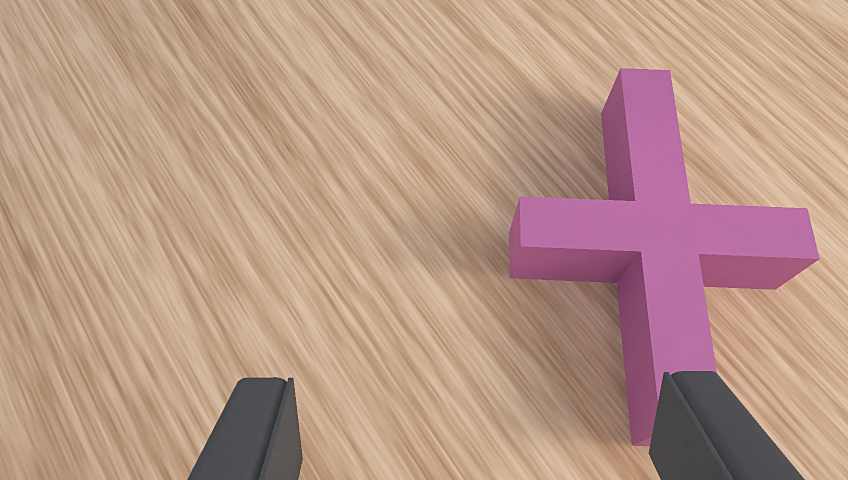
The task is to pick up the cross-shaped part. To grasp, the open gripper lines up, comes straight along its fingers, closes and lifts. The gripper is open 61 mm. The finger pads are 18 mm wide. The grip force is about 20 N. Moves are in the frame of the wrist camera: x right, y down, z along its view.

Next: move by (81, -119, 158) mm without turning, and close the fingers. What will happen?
The fingers miss it, and close on air.

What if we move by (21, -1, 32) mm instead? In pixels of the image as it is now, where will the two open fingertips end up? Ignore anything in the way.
(424, 373) and (698, 369)

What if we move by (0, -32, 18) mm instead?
(316, 234) and (622, 231)
